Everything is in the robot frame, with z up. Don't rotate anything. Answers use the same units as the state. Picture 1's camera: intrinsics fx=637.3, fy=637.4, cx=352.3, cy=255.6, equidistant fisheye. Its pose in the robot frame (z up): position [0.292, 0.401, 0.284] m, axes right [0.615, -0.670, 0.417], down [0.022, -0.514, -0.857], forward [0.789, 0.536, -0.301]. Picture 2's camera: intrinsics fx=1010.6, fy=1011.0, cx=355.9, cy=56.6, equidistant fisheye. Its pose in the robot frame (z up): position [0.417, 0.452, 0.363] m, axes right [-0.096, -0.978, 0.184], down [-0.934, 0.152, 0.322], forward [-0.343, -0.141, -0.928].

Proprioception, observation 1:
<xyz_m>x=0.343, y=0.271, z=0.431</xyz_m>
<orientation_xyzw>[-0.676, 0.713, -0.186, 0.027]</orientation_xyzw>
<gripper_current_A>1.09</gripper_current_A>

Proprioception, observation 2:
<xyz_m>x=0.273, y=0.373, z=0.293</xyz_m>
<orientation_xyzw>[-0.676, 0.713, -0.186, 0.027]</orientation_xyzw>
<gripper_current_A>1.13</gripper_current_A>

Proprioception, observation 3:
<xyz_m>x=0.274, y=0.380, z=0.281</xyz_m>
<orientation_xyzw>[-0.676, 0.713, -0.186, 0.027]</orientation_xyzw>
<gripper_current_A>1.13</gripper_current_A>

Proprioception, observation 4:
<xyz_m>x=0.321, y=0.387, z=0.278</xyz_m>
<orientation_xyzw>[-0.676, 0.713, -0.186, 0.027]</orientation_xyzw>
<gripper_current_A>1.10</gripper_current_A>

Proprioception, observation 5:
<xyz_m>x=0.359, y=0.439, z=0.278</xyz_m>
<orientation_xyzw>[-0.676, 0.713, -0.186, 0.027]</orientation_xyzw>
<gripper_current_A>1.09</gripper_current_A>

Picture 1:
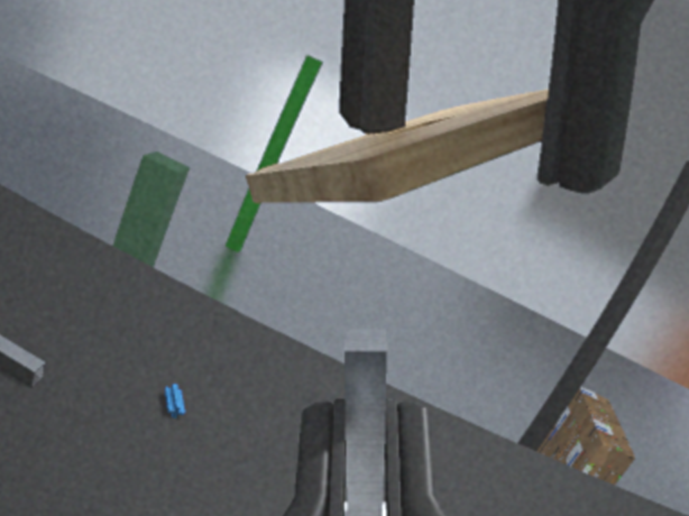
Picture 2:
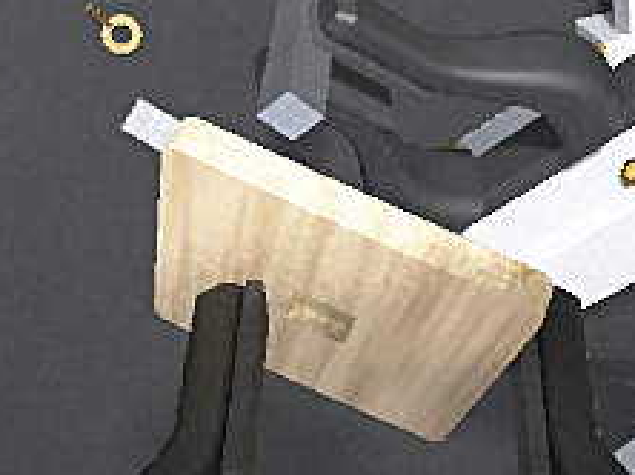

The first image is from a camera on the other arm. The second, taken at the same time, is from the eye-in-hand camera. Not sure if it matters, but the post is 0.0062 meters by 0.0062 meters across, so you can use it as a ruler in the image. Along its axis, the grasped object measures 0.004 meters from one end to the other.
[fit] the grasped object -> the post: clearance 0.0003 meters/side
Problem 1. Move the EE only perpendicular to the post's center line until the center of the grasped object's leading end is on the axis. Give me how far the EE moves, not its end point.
x=-0.003, y=0.008, z=-0.003

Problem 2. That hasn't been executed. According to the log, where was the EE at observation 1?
x=0.343, y=0.271, z=0.431
